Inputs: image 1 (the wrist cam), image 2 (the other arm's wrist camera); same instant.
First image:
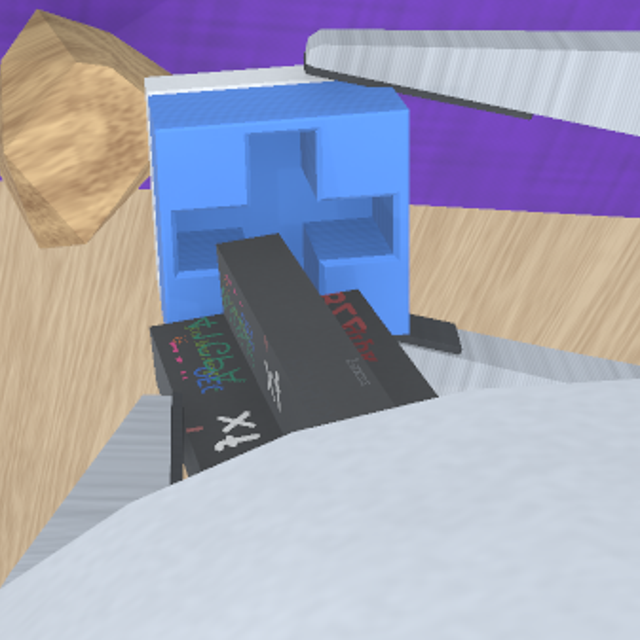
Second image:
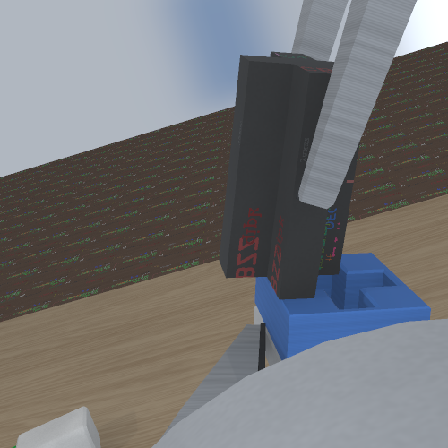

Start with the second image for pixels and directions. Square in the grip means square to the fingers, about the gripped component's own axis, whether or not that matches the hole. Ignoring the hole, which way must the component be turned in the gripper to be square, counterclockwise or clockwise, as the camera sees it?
It must be turned clockwise in the gripper.
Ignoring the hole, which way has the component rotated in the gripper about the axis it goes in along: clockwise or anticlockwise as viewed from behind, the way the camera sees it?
anticlockwise
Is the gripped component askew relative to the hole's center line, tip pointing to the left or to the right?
Left
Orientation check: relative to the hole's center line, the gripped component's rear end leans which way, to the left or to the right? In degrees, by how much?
Right, 4°
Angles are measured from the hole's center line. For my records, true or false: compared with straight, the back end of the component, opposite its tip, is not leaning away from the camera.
True
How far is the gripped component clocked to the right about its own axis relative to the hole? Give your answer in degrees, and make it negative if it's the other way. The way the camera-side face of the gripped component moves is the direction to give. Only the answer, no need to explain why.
3
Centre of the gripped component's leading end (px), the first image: (257, 336)
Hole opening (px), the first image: (286, 236)
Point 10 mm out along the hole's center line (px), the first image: (299, 269)
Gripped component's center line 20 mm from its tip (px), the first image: (296, 409)
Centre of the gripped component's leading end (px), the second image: (278, 267)
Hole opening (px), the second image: (336, 279)
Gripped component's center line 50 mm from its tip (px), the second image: (302, 89)
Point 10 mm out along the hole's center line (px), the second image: (338, 244)
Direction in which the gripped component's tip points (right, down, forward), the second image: [-0.11, 0.96, 0.25]
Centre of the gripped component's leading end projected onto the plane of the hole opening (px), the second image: (278, 274)
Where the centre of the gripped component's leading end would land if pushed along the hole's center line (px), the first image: (255, 328)
